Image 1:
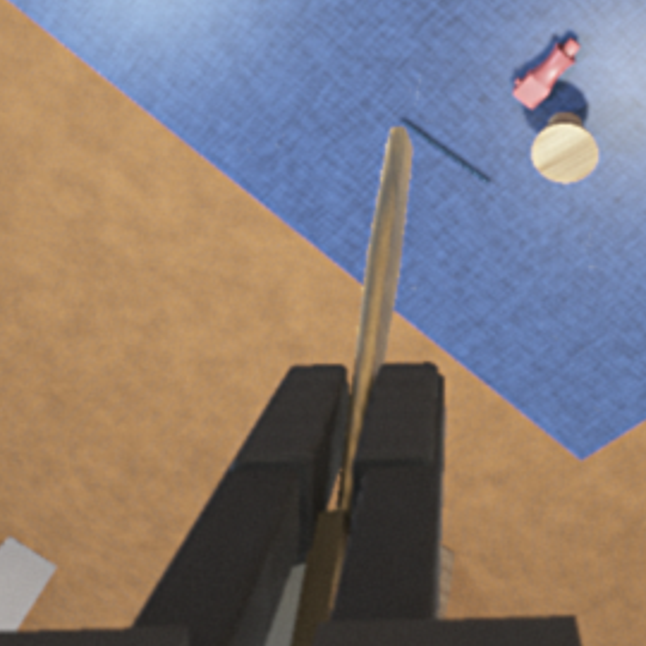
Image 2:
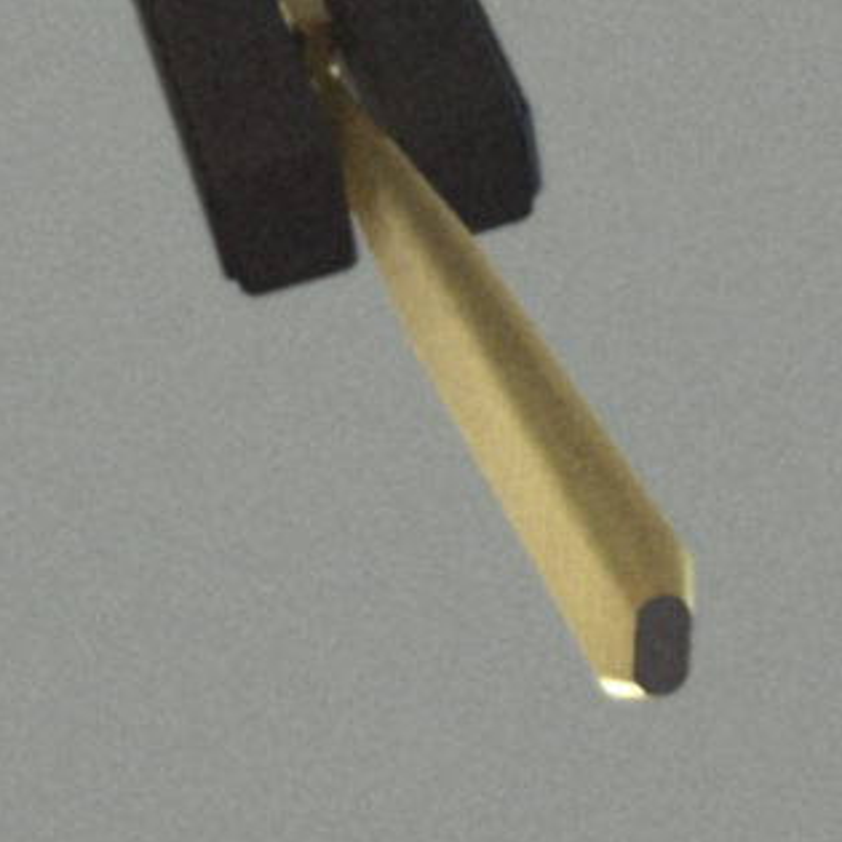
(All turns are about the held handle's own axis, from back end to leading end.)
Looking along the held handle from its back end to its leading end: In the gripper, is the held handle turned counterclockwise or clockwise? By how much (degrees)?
Counterclockwise, 15°
